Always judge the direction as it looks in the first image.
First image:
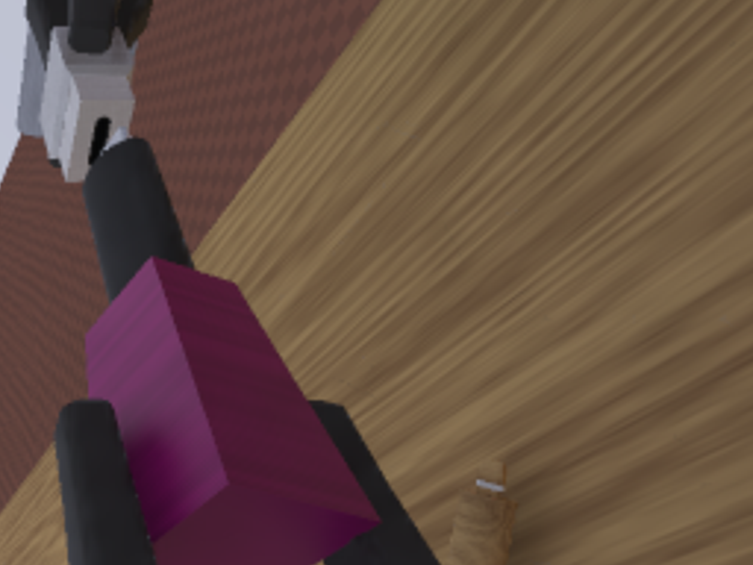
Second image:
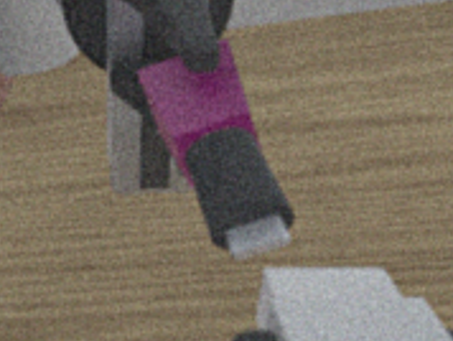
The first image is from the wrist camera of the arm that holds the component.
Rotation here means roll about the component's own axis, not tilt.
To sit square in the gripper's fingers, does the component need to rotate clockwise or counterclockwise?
Counterclockwise
